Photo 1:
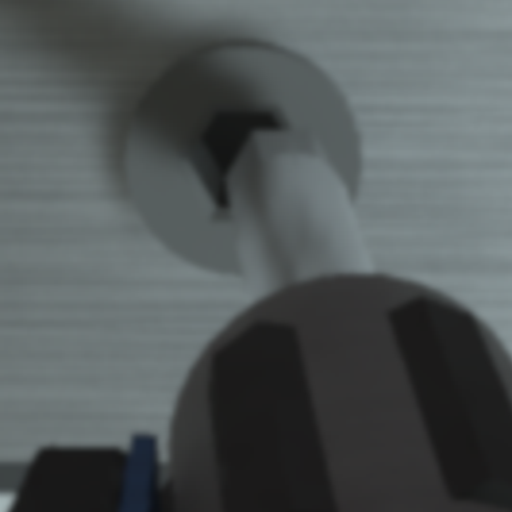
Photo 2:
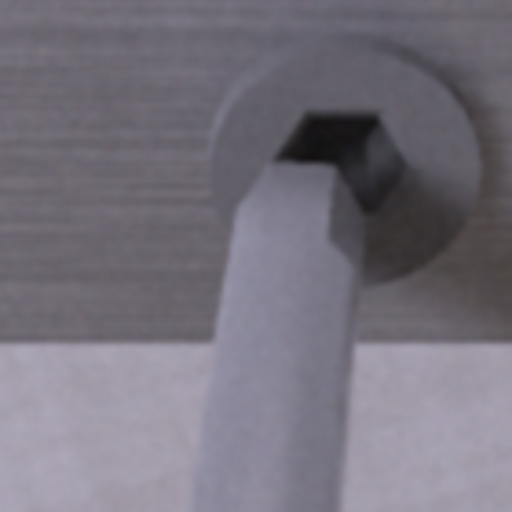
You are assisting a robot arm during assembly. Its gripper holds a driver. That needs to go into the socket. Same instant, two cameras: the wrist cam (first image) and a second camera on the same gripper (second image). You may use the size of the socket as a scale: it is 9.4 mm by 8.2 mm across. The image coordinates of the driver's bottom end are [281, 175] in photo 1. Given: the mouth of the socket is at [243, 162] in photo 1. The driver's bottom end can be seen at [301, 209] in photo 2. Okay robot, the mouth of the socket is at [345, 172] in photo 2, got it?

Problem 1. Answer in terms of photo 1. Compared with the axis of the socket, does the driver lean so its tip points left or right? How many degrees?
6° left

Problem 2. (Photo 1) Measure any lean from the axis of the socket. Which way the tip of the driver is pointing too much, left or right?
It points too much to the left.

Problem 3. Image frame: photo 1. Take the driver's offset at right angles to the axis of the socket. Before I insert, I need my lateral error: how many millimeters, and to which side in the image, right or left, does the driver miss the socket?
3 mm, right

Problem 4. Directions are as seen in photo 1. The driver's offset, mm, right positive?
3 mm
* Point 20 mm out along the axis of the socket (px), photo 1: [229, 229]
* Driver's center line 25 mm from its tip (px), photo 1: [305, 268]
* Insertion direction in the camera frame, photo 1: [0.00, -0.17, 0.99]
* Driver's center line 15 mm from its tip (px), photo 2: [286, 334]
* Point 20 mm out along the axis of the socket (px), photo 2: [362, 338]
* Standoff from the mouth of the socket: 5 mm
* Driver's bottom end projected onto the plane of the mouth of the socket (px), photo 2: [298, 174]
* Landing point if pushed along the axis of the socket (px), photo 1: [283, 161]
